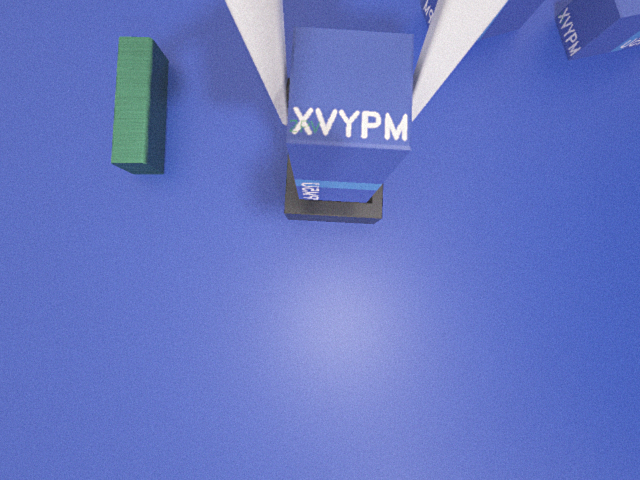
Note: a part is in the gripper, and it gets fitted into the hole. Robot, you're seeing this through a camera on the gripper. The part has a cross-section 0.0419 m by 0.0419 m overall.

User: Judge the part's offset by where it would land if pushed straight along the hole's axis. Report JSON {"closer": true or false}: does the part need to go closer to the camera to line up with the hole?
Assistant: {"closer": false}
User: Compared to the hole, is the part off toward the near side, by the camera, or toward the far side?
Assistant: Toward the near side, 9.2 mm.
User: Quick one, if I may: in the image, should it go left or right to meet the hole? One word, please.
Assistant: right
